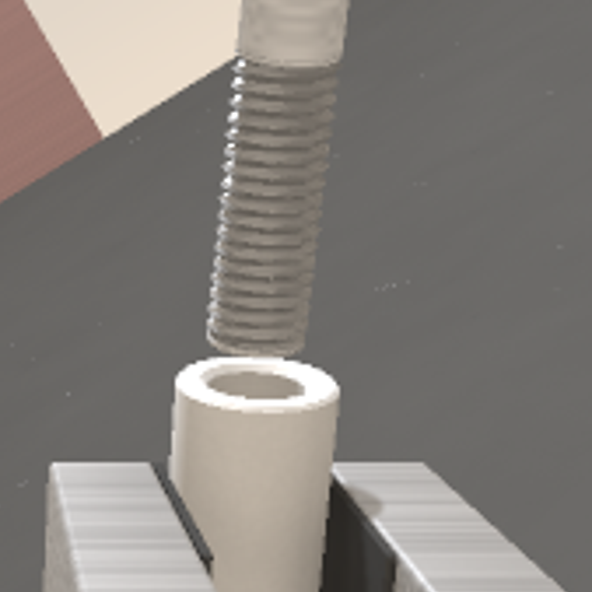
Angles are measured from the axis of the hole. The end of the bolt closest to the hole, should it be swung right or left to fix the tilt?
It should be swung right.
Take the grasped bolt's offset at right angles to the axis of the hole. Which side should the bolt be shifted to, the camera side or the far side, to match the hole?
The far side, 16.3 mm.
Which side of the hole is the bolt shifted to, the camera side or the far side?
The camera side, 16.3 mm.
